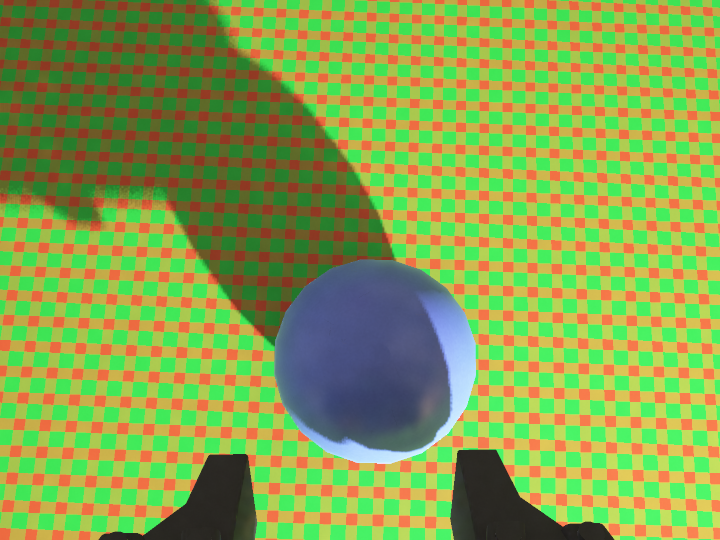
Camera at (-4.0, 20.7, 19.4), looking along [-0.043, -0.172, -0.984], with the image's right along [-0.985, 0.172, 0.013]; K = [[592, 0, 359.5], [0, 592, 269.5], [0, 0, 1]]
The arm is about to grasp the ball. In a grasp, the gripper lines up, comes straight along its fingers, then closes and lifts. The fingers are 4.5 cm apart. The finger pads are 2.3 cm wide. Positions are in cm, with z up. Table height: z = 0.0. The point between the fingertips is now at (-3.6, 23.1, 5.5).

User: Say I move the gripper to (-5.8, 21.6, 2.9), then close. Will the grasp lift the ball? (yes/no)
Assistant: no

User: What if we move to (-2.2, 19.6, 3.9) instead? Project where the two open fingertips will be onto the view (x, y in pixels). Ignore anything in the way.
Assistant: (191, 346) and (364, 343)

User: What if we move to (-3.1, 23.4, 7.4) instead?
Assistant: (215, 531) and (450, 526)
